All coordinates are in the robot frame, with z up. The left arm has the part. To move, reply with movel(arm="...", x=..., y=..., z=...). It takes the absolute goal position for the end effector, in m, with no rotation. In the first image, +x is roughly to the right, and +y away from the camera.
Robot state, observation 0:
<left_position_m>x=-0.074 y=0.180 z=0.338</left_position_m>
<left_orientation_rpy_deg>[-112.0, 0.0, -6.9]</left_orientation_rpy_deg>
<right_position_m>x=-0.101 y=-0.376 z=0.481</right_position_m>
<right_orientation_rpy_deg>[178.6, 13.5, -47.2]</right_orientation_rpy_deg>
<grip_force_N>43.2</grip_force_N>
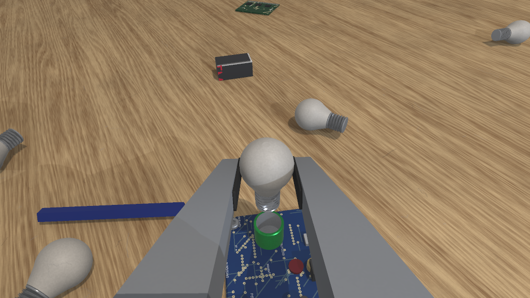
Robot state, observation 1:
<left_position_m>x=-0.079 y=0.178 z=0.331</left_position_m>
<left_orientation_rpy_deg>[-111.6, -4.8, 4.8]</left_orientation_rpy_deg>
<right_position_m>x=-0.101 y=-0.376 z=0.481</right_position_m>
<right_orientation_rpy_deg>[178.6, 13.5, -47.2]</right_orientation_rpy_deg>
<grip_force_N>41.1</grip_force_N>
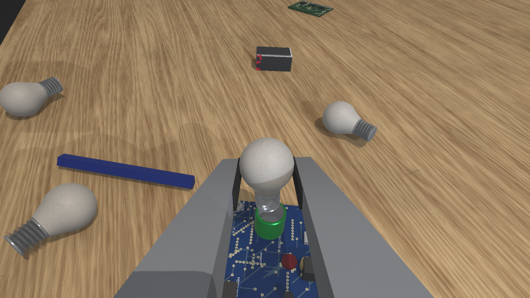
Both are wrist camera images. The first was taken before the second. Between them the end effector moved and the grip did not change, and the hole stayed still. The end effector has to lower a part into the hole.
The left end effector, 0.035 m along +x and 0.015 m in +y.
movel(arm="left", x=-0.044, y=0.193, z=0.331)
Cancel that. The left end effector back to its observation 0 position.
movel(arm="left", x=-0.074, y=0.180, z=0.338)
